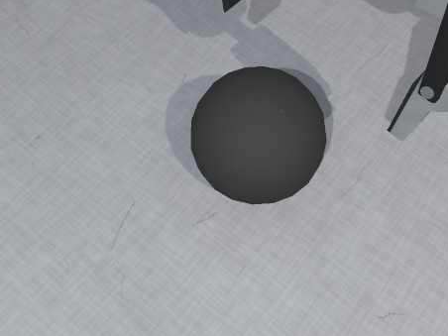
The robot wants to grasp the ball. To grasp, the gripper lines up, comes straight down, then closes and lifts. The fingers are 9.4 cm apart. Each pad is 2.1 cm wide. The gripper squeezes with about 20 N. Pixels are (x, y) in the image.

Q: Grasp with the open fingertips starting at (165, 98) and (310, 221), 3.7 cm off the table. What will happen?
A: It's held firmly, and lifts cleanly.
